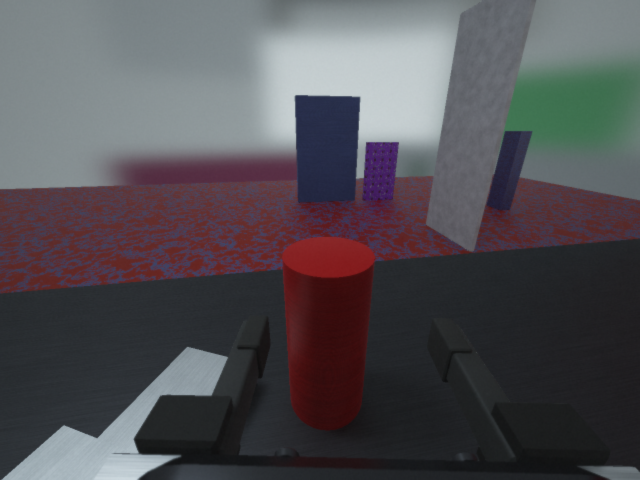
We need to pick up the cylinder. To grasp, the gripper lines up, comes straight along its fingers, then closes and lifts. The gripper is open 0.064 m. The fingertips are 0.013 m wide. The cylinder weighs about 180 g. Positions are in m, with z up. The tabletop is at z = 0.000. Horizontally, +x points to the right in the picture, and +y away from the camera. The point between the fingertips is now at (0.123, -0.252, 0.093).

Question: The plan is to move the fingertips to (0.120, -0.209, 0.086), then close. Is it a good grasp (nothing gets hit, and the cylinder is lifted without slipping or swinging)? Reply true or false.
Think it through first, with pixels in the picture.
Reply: Open fingertips: (277, 287) and (392, 288)
Their height above the table: 0.086 m
Way in: clear.
The fingers overlap it by 0.024 m from their tips.
Width at the pads: 0.048 m
Once gripped, the pads press on it about 5° from head-on.
Weight: about 180 g
Center of mass: (327, 332)
The pads can hold that.
Answer: true

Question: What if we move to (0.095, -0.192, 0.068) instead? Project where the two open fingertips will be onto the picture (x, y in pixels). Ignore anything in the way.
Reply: (245, 296) and (344, 297)

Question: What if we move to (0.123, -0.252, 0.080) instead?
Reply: (270, 353) and (423, 356)

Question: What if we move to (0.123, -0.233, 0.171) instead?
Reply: (263, 118) and (444, 118)

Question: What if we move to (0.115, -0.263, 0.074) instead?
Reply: (245, 389) and (410, 392)

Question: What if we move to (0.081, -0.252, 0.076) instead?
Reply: (172, 360) and (322, 363)

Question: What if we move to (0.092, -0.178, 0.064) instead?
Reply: (245, 289) and (337, 290)

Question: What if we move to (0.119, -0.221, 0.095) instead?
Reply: (270, 284) and (397, 286)

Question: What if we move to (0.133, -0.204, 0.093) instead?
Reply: (300, 272) and (413, 273)
